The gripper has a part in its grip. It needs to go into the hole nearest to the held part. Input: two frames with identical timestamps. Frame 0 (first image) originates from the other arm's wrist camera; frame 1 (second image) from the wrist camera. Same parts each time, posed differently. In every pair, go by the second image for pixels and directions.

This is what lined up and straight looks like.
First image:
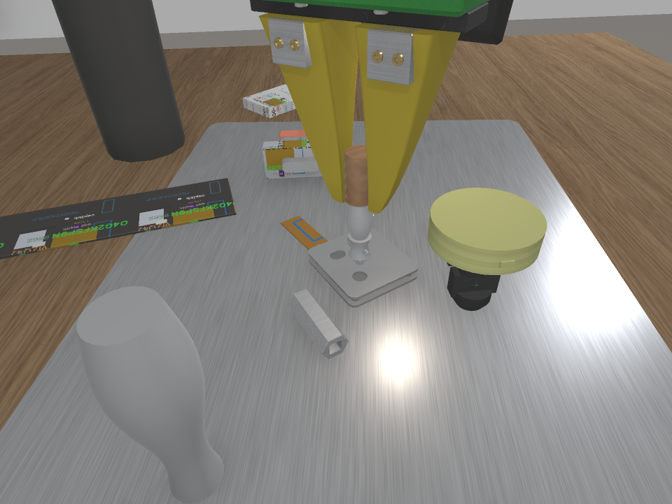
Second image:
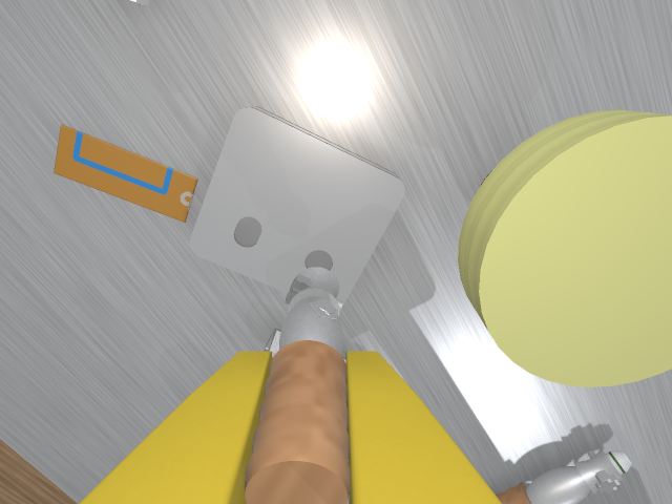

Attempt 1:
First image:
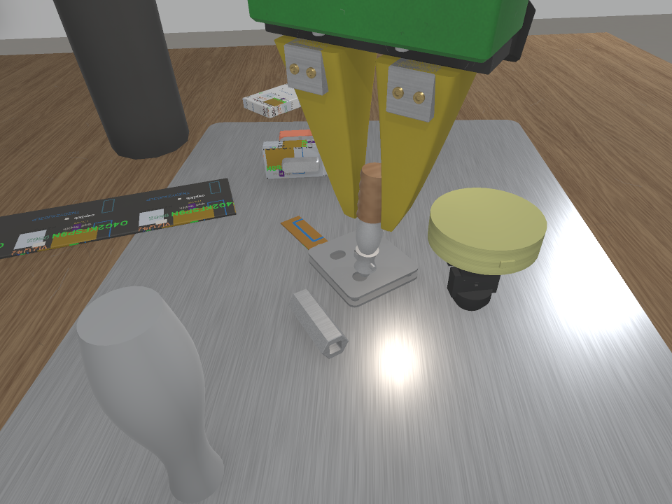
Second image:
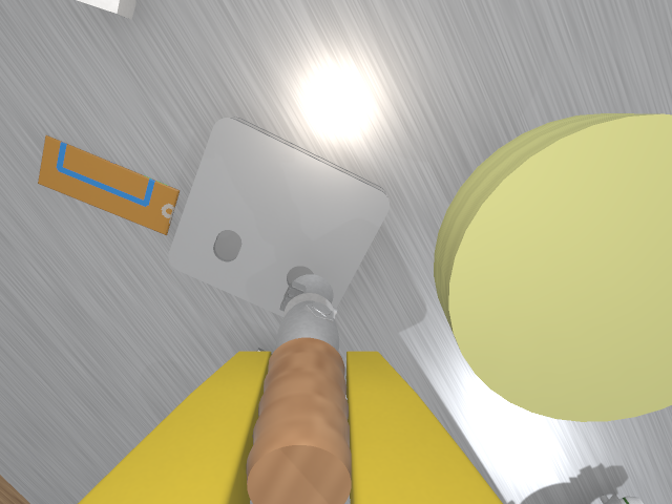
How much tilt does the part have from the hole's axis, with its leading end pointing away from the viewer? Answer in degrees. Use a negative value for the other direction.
+2
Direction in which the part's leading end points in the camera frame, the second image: [-0.04, -0.32, 0.95]
